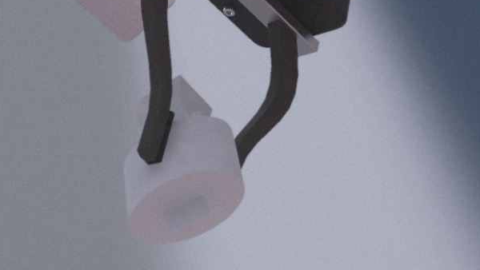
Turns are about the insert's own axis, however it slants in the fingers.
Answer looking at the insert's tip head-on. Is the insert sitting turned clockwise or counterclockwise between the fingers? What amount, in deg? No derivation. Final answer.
Clockwise, 5°
